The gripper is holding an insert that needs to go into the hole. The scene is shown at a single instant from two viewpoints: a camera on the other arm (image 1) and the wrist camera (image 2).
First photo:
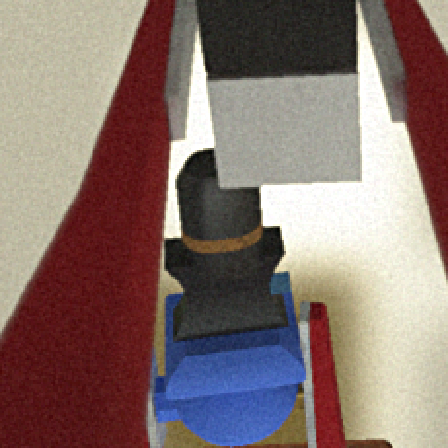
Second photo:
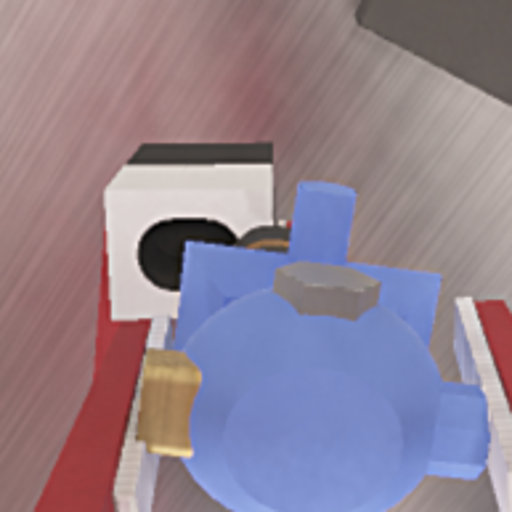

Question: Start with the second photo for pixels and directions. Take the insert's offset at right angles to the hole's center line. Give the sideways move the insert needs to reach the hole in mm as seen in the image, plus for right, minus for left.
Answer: -12.2 mm
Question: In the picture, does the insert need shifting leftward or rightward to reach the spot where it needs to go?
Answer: It needs shifting leftward.
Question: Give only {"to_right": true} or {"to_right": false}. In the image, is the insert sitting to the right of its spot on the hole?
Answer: {"to_right": true}
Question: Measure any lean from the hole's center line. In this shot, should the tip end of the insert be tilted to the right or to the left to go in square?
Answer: It should be tilted to the right.
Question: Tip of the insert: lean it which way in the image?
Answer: Right
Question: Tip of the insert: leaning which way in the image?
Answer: Left
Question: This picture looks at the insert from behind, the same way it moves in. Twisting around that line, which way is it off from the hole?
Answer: Clockwise.
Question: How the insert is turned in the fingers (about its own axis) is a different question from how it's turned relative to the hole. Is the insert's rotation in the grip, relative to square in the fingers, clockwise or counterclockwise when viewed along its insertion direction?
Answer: Clockwise
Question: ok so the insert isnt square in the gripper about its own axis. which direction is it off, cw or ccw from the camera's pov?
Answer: cw
